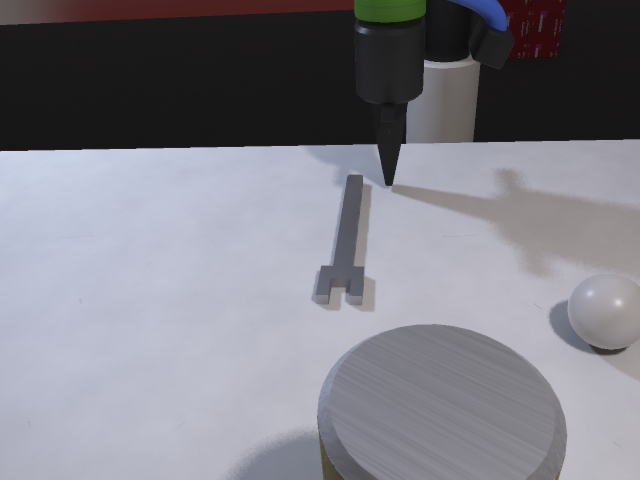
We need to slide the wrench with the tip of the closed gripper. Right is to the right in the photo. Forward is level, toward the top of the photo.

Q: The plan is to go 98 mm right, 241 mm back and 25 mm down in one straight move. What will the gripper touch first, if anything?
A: The table
